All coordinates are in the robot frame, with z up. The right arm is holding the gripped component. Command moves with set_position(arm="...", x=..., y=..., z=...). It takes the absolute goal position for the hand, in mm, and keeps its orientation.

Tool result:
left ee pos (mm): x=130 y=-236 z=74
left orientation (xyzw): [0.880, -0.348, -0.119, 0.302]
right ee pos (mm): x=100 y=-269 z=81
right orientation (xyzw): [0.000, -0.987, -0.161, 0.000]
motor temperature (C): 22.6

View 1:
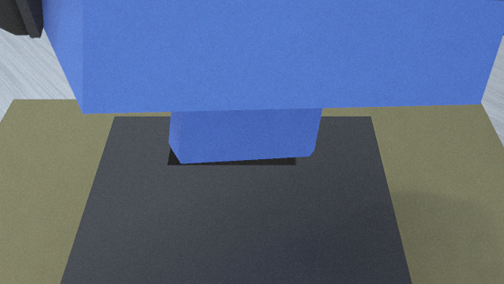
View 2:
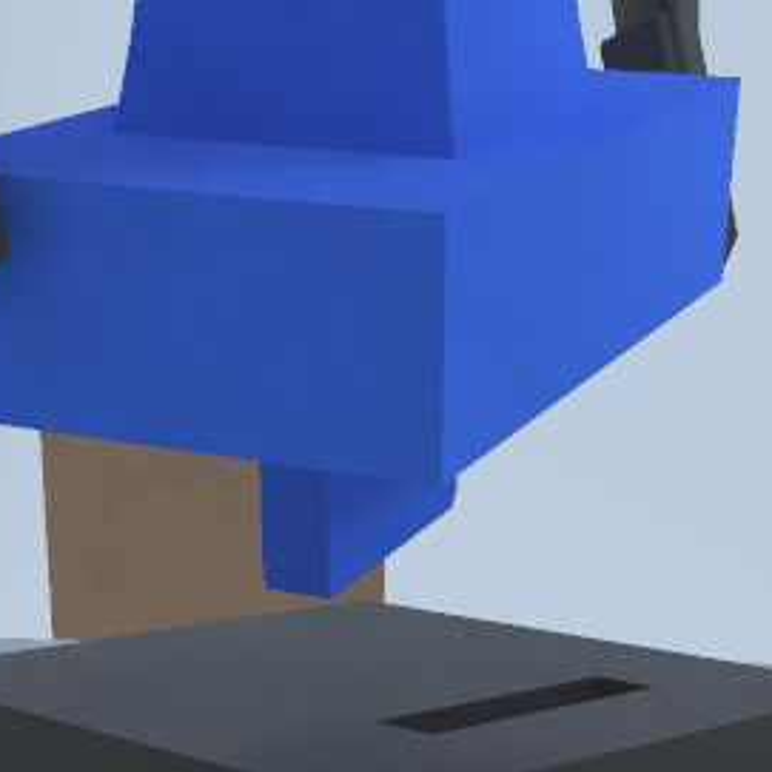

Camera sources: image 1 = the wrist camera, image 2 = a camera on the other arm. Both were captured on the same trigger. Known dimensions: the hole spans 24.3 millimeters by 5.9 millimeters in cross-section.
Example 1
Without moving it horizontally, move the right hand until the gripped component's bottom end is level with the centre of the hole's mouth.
set_position(arm="right", x=100, y=-269, z=71)
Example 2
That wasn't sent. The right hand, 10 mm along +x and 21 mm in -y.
set_position(arm="right", x=110, y=-290, z=81)
